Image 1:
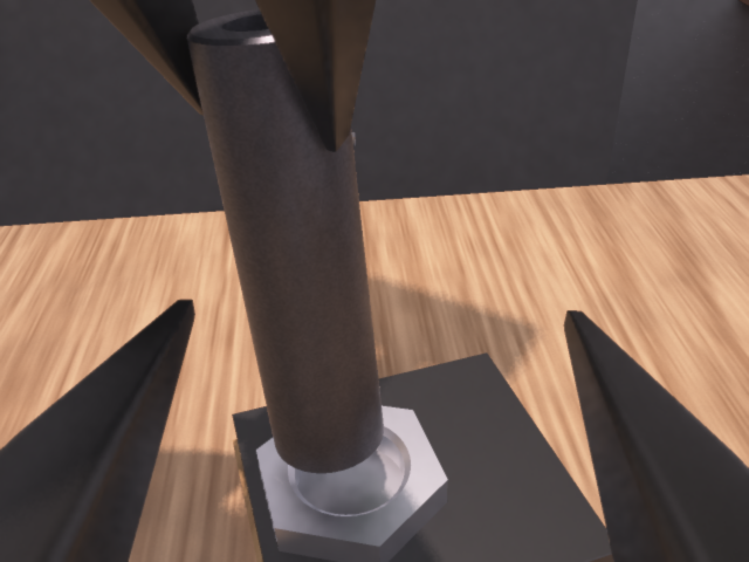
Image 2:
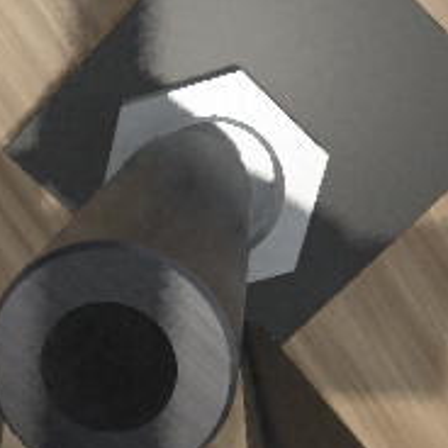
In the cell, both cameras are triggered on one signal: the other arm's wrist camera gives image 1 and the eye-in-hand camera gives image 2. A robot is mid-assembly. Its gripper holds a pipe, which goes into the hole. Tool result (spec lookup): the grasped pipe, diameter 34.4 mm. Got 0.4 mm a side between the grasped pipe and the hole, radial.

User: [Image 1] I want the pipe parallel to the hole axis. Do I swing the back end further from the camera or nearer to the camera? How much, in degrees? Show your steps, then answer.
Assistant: If it were straight, the pipe would be seen about 43° from end-on
It's seen about 48° from end-on
Its back end leans 48 - 43 = 5° further from the camera, so its tip points nearer to the camera
Answer: nearer, 5 degrees
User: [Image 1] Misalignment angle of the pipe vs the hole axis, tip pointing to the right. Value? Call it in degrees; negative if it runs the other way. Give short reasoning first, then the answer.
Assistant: Tip at (329, 432)
50 mm back along its center line: (307, 297)
If it were straight, that would be at (316, 305)
The difference has a component of 8.6 px to the left
At about 3.65 px/mm, that's 8.6 / 3.65 = 2.4 mm
Its back end leans asin(2.4 / 50) = 3° that way, so its tip points to the right
Answer: 3
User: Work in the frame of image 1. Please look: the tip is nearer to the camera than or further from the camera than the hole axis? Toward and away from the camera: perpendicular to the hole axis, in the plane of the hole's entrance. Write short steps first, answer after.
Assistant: Image 1: tip at (329, 432), hole at (349, 464)
Image 2: tip at (184, 200), hole at (209, 190)
Let g be the gap along the axis, d the offset away from image 1's camera, and s the offset to the right in image 1
s ≈ -5.4 mm
In image 1 it looks 10.2 mm out along the axis: 0.65 g + 0.76 d + 0.01 s = 10.2
In image 2 it looks 1.5 mm out along the axis: 0.21 g - 0.87 d - 0.44 s = 1.5
Solving: g = 11.4 mm, d = 3.8 mm
Answer: further
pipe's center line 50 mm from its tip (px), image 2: (164, 244)
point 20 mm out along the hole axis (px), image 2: (211, 208)
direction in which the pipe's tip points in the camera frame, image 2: [0.14, -0.26, 0.95]
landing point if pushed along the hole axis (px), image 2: (184, 190)
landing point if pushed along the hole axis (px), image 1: (331, 456)
